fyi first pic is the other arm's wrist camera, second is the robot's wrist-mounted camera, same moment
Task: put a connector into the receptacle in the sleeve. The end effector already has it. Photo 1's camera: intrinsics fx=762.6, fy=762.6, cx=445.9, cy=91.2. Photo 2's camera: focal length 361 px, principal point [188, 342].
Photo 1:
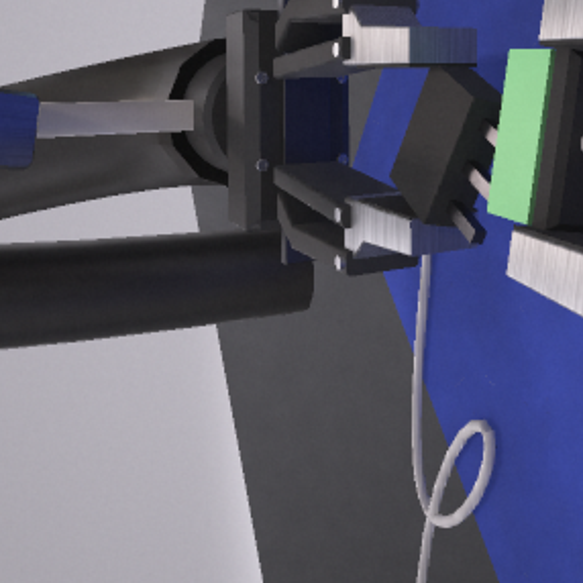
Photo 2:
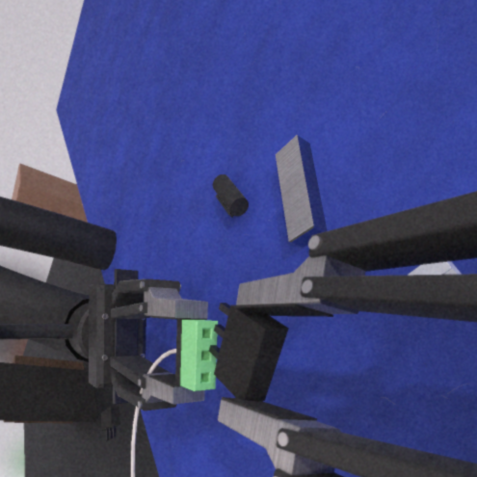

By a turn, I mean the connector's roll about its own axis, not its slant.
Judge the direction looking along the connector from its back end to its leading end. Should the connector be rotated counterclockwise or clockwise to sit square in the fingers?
clockwise
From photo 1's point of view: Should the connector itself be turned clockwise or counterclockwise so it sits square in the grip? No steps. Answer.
counterclockwise
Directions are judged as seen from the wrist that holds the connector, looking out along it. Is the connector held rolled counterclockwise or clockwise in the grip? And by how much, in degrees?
counterclockwise, 12°
